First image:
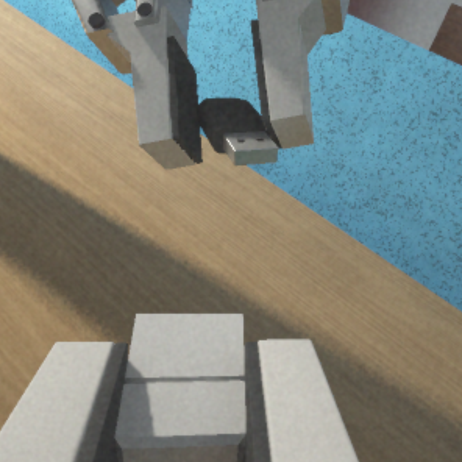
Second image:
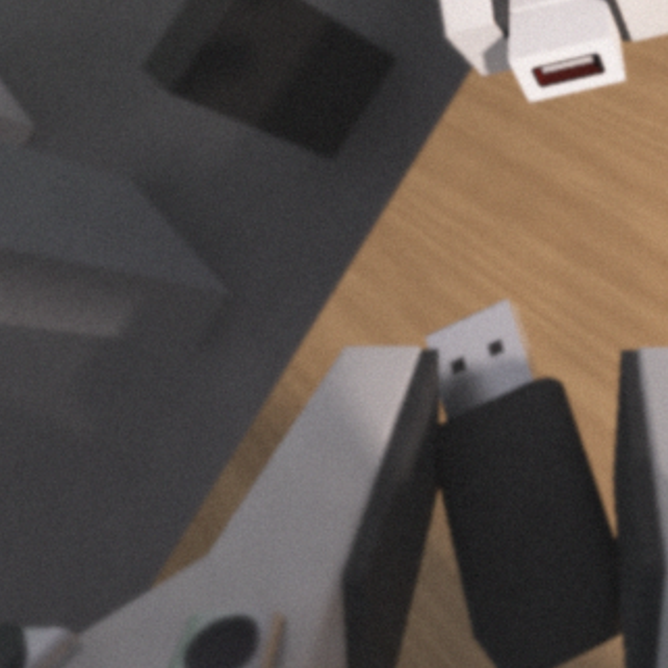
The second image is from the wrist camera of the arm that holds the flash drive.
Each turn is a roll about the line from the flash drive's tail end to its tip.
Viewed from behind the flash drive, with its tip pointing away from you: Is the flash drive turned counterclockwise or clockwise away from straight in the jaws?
Counterclockwise
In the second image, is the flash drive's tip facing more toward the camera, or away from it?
Away
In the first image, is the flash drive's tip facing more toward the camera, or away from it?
Toward
